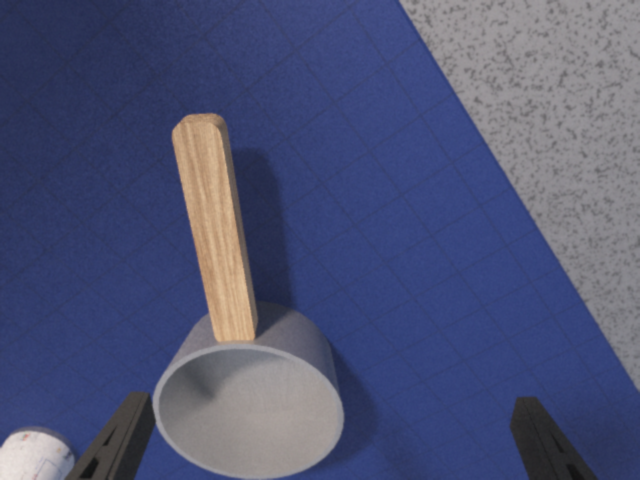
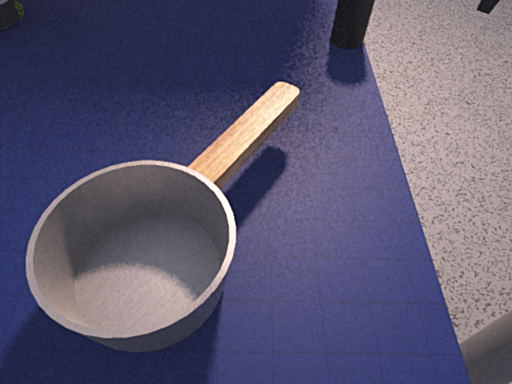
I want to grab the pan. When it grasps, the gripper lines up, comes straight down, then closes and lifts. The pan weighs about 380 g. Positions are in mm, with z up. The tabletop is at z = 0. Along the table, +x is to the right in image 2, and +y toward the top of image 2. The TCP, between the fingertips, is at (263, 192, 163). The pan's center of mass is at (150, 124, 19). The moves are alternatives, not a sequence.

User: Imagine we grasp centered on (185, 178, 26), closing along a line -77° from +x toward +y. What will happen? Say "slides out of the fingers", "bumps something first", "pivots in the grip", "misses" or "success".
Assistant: bumps something first

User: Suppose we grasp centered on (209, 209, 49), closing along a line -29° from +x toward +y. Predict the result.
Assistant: The fingers miss it, and close on air.

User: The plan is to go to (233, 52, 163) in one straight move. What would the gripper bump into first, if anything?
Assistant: Nothing

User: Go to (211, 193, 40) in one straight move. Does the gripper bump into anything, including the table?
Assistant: No

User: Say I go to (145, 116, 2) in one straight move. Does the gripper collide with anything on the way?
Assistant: Yes.

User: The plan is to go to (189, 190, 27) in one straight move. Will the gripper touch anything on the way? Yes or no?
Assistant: No
